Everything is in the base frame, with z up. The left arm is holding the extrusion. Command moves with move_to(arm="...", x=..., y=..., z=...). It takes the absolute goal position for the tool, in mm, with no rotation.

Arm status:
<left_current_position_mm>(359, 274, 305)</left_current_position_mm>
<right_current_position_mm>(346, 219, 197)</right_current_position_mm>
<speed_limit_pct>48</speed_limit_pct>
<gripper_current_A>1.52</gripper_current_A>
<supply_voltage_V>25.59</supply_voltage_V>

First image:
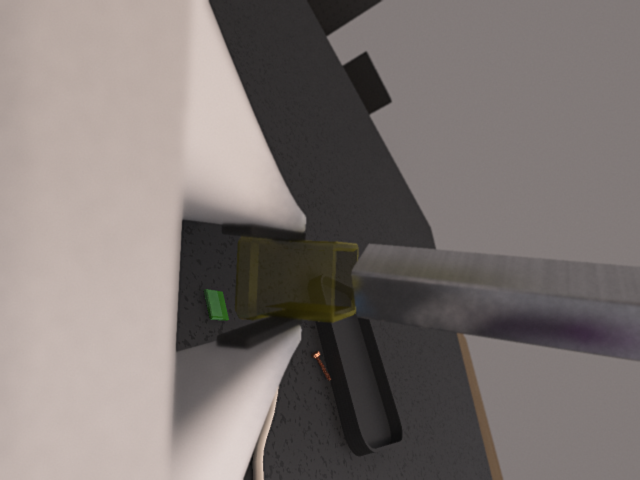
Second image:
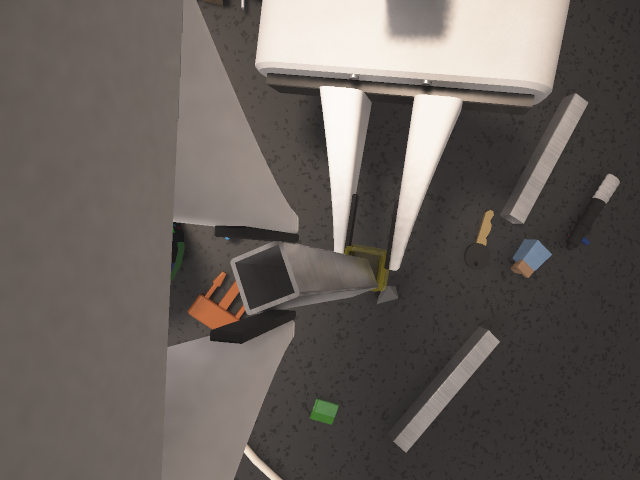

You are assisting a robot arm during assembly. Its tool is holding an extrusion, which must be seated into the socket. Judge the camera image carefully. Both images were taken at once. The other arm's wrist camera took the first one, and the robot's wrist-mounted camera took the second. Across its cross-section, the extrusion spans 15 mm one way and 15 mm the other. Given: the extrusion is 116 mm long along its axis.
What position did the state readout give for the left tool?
(359, 274, 305)
